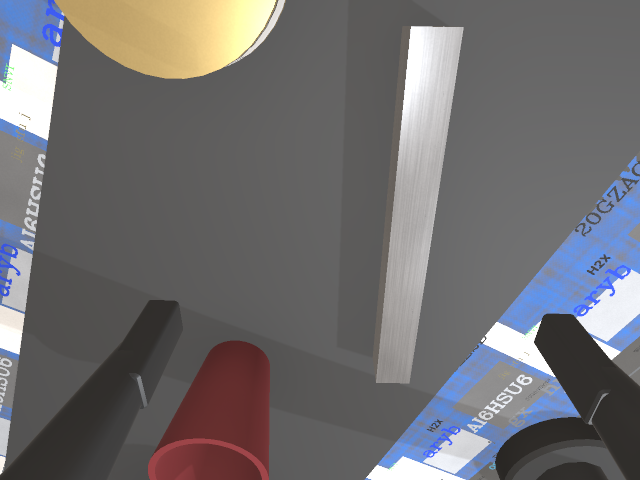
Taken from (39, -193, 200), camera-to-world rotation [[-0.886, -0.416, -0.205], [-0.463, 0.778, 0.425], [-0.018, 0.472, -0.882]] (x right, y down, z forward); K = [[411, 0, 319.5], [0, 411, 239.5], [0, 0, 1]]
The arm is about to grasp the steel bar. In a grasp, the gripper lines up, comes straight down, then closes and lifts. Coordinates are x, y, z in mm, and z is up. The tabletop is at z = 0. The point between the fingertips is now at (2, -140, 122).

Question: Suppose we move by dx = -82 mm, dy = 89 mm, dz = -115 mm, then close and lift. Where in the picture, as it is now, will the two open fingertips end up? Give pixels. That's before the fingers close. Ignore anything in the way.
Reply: (320, 348) and (458, 353)

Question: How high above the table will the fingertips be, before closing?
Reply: 7 mm

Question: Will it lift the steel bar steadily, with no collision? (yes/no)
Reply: no

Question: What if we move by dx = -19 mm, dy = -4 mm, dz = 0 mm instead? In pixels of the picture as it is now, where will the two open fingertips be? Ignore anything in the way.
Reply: (261, 334) and (608, 346)

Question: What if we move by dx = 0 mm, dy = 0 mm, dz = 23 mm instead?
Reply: (144, 390) and (590, 405)
